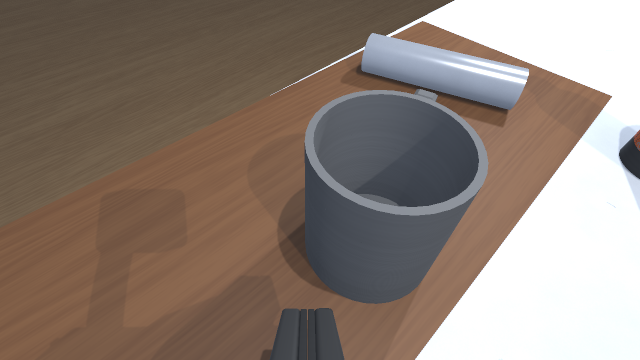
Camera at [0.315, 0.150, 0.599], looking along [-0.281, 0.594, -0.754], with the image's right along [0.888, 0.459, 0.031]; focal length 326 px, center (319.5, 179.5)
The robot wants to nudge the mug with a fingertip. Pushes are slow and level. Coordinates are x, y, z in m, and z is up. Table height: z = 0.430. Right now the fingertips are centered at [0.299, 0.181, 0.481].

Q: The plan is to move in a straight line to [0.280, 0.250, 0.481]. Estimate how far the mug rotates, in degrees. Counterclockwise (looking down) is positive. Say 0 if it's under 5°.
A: -23

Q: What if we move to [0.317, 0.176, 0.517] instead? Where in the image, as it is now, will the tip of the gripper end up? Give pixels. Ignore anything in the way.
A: [367, 339]
